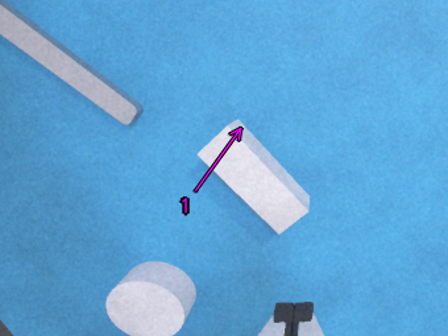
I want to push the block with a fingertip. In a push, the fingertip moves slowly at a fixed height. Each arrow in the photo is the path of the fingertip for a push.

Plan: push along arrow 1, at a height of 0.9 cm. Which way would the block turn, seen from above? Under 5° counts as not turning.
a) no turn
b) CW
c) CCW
b
